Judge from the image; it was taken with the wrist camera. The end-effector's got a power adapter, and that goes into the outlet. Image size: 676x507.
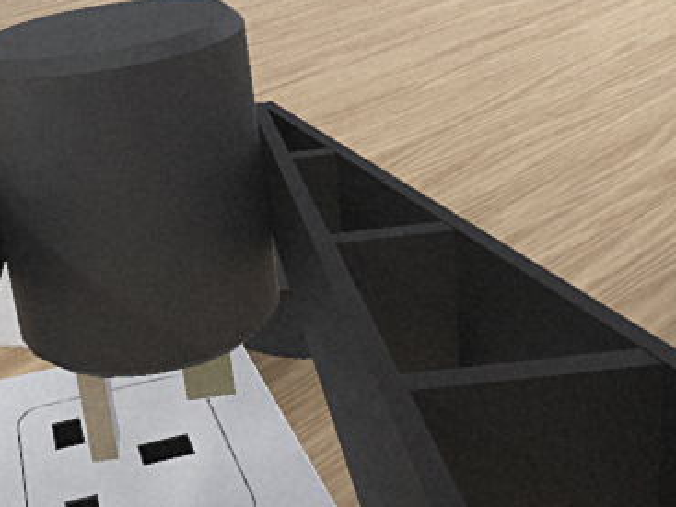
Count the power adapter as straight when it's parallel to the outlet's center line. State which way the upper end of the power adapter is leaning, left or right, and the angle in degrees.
Left, 2 degrees
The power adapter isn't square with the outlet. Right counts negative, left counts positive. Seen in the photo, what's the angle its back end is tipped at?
2°
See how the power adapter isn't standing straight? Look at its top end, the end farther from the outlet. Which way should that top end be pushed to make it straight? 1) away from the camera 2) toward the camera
2
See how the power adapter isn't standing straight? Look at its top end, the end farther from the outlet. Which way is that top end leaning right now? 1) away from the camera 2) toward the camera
1
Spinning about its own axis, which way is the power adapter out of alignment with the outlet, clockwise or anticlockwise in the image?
It's out clockwise.
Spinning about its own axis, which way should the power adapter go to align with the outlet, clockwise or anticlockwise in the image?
It should go anticlockwise.
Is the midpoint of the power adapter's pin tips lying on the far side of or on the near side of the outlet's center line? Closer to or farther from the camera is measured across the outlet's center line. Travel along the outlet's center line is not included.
near side
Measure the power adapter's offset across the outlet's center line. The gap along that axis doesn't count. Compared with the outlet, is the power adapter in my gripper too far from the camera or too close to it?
It's too close to the camera.
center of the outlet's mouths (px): (126, 458)
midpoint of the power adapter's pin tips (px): (165, 398)
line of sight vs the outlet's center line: 51°
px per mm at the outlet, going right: 5.4
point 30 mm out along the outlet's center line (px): (104, 314)
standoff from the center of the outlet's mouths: 20.3 mm
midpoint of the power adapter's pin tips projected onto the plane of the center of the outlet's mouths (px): (179, 501)
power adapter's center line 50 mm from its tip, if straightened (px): (127, 112)
